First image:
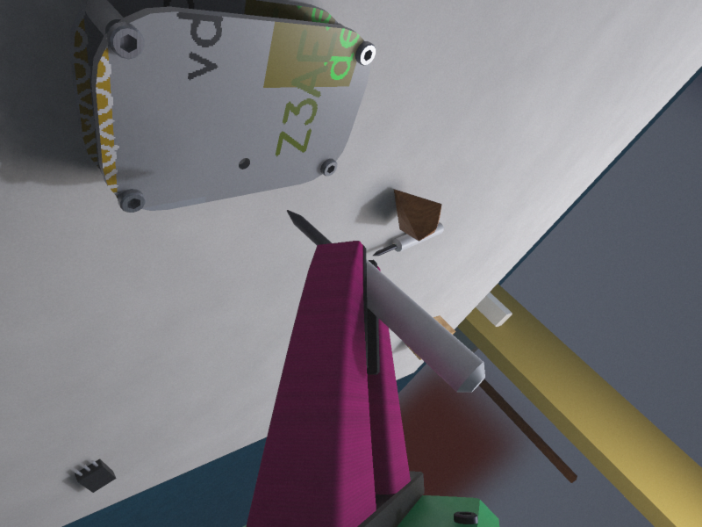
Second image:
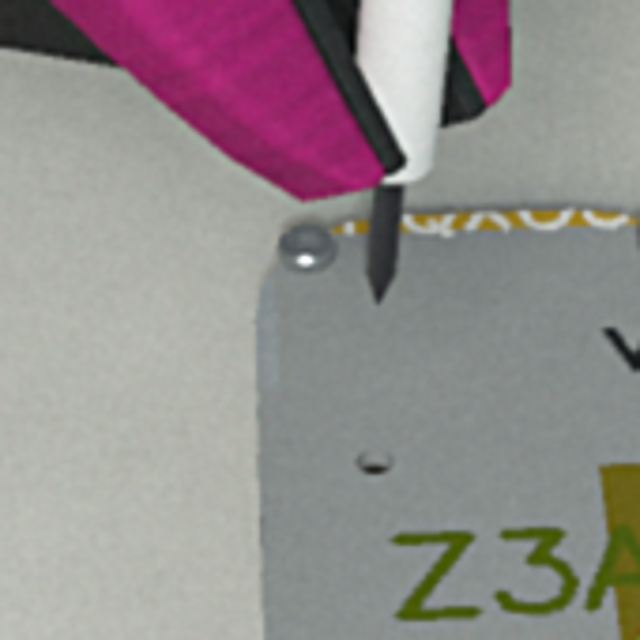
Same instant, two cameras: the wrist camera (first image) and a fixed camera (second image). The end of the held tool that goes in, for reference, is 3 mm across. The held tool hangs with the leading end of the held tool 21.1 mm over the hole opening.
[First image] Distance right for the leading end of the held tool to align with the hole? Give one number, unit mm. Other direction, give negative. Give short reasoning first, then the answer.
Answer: Tip at x=287, y=210, hole at x=244, y=163
Gap along the axis ≈ 21.1 mm
Pushed straight in, it lands at x=244, y=163
Its miss has a component of 0.7 px right
Scale that way ≈ 3.64 px/mm
Offset = 0.7 / 3.64 = 0.2 mm
So: -0.2
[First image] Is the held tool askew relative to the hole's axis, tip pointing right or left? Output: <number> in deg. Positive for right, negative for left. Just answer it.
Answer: -5
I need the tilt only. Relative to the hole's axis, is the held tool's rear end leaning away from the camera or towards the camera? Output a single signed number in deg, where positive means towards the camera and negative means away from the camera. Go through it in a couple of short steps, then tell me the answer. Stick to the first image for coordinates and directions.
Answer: If it were straight, the held tool would be seen about 54° from end-on
It's seen about 54° from end-on
Its rear end leans 54 - 54 = 0°
So: 0
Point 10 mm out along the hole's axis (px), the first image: x=263, y=185
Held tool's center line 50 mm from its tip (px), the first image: x=436, y=346
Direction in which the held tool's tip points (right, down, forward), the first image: [-0.67, -0.61, 0.42]
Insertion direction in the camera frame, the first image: [-0.61, -0.67, 0.43]
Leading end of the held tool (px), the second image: x=377, y=303
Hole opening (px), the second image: x=375, y=461
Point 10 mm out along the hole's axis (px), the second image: x=375, y=387
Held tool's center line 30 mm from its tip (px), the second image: x=400, y=70
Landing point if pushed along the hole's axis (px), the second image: x=376, y=461
